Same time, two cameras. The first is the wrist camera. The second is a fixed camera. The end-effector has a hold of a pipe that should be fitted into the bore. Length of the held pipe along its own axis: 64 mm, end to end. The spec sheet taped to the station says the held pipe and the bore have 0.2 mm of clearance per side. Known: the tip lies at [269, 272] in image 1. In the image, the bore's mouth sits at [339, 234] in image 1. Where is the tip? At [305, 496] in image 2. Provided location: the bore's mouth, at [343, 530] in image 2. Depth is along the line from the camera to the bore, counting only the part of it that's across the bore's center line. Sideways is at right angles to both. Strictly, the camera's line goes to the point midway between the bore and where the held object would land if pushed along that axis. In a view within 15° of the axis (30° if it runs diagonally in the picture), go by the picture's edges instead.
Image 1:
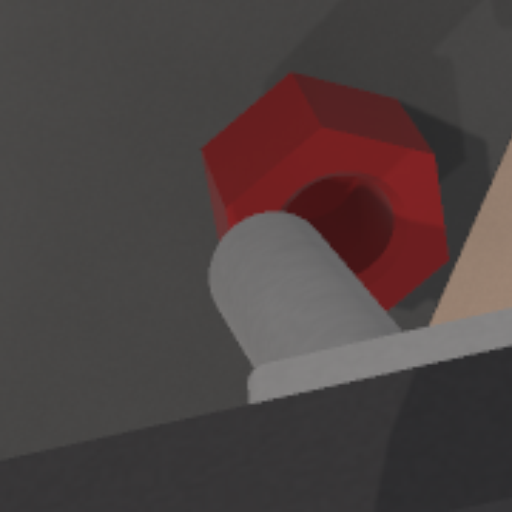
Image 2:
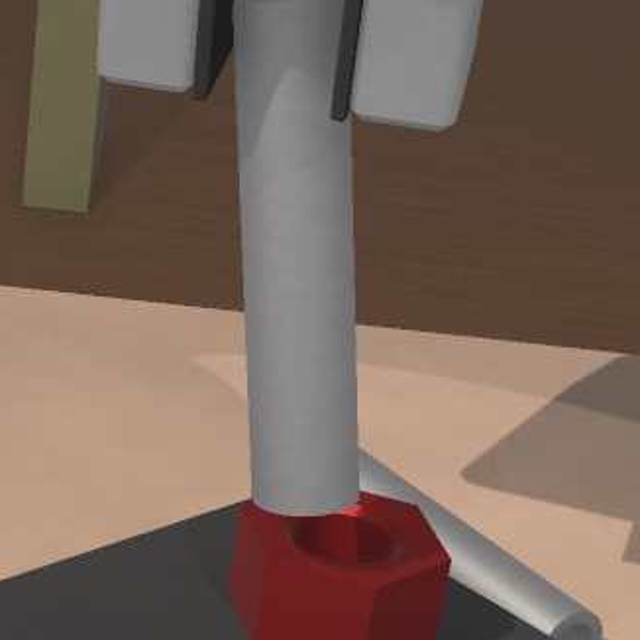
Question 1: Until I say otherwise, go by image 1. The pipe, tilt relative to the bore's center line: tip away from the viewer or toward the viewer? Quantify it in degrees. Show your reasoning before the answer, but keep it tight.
Tip at [269, 272]
10 mm back along its center line: [296, 309]
If it were straight, that would be at [293, 327]
The difference has a component of 13.6 px toward the viewer
At about 8.22 px/mm, that's 13.6 / 8.22 = 1.7 mm
Its rear end leans asin(1.7 / 10) = 10° that way, so its tip points away from the viewer
Final answer: Away, 10 deg

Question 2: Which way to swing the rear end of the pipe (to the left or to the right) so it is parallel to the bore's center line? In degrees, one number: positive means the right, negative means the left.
-6

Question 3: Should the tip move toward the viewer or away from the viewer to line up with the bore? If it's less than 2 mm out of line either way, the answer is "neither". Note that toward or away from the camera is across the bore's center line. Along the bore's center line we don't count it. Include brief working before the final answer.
Image 1: tip at [269, 272], bore at [339, 234]
Image 2: tip at [305, 496], bore at [343, 530]
Let g be the gap along the axis, d the offset away from image 1's camera, and s the offset to the right in image 1
s ≈ -8.7 mm
In image 1 it looks 0.1 mm out along the axis: 0.58 g + 0.81 d + 0.03 s = 0.1
In image 2 it looks 3.4 mm out along the axis: 0.88 g + 0.03 d + 0.48 s = 3.4
Solving: g = 8.8 mm, d = -5.9 mm
Final answer: Away
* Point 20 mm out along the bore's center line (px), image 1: [393, 339]
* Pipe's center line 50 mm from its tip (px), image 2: [293, 104]
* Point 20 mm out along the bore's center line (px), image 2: [366, 395]
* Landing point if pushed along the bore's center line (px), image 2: [295, 556]
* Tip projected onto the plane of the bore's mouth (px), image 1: [251, 227]

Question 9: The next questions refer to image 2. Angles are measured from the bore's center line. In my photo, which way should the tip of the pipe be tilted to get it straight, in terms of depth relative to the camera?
Away from the camera

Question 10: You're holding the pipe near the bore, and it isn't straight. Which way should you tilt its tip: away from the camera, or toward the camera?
away
